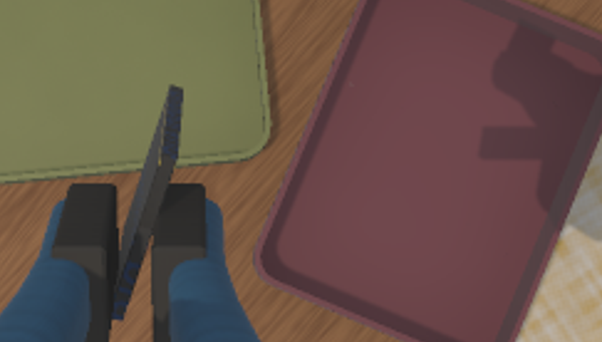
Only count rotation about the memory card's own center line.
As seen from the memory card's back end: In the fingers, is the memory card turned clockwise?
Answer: Yes

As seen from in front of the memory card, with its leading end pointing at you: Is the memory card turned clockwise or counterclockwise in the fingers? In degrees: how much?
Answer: 18° counterclockwise

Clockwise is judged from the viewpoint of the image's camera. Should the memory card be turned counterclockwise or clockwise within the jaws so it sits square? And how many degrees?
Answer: 18° counterclockwise
